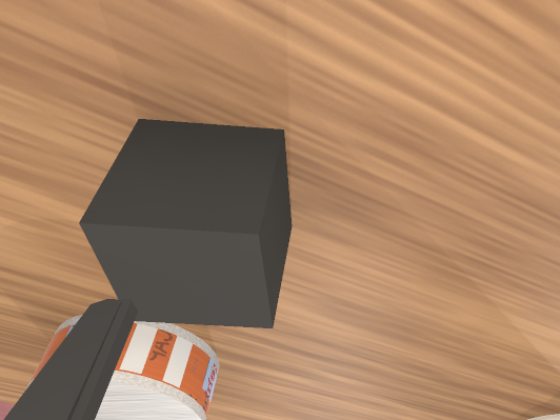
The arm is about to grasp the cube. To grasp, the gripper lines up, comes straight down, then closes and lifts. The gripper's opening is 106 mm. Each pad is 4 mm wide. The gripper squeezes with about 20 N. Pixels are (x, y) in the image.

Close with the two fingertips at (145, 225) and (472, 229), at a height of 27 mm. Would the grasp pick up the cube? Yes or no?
No
